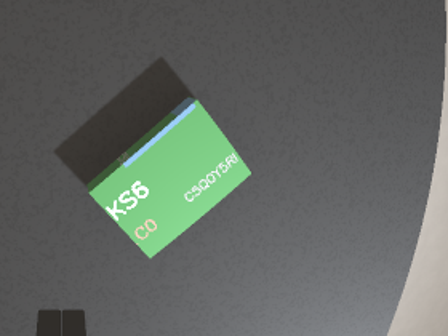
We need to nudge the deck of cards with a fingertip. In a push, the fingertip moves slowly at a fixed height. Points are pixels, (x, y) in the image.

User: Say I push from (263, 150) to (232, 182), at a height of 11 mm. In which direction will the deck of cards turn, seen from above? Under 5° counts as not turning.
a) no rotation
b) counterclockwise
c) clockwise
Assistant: c
